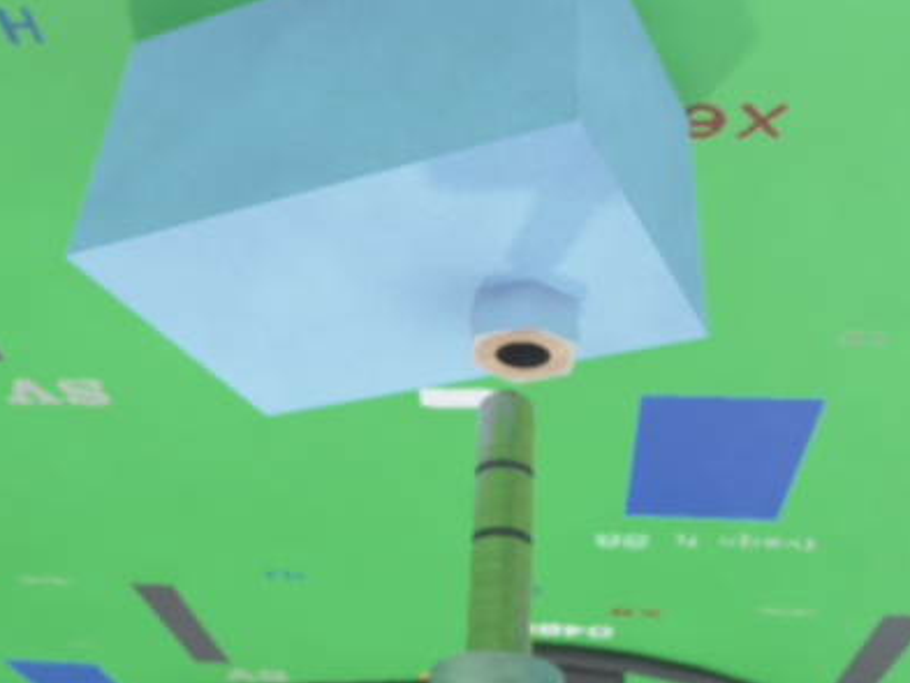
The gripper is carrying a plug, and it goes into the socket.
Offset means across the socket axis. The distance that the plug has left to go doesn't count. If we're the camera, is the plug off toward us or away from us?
toward us

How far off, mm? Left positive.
1.7 mm

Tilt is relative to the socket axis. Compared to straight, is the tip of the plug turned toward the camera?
No

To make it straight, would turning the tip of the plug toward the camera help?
Yes
